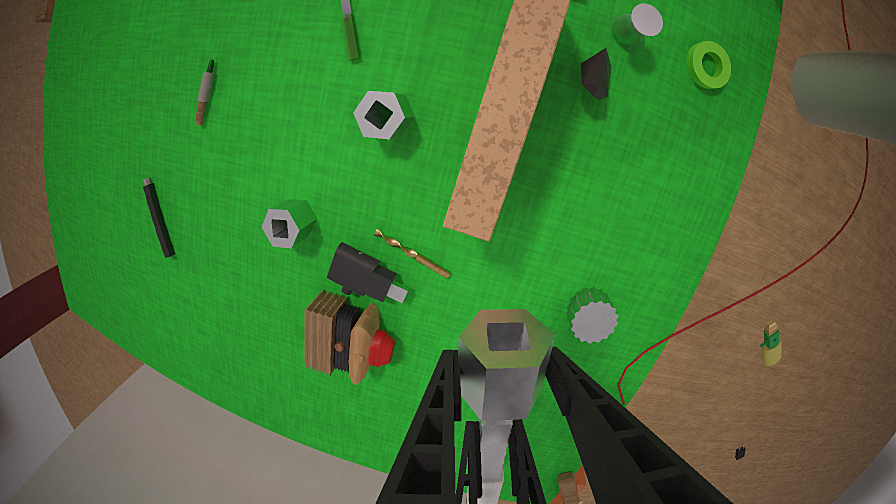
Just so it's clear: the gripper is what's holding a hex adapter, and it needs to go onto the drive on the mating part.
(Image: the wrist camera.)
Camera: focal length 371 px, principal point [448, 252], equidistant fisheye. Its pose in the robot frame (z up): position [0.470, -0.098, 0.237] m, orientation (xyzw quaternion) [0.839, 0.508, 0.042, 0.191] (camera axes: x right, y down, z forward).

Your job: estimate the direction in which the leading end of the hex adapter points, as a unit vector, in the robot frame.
[0.86, -0.49, -0.15]
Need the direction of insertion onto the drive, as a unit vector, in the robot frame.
[0.86, -0.49, -0.15]
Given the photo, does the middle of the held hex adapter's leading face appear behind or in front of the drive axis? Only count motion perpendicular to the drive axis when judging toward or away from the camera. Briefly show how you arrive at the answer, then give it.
Leading end at [500, 390], drive at [496, 410]
Gap along the axis ≈ 17.7 mm
Pushed straight on, it lands at [496, 417]
Its miss has a component of 7.0 px toward the viewer
Scale that way ≈ 1.97 px/mm
Offset = 7.0 / 1.97 = 3.6 mm
Answer: in front
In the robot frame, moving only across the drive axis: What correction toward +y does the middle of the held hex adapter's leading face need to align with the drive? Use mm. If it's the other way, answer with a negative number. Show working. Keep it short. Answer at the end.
Move to the right ≈ -0.5 mm, along [0.50, 0.86, 0.08]
Move away from the viewer ≈ 3.6 mm, along [-0.09, 0.15, -0.98]
y: -0.5 × 0.86 + 3.6 × 0.15 = 0.1 mm
Answer: 0.1
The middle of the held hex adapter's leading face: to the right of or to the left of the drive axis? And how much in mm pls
right, 0.5 mm
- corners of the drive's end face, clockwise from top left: [482, 400], [507, 399], [510, 419], [484, 420]
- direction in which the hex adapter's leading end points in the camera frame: [0.01, 0.86, 0.50]
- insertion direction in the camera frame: [0.01, 0.86, 0.50]
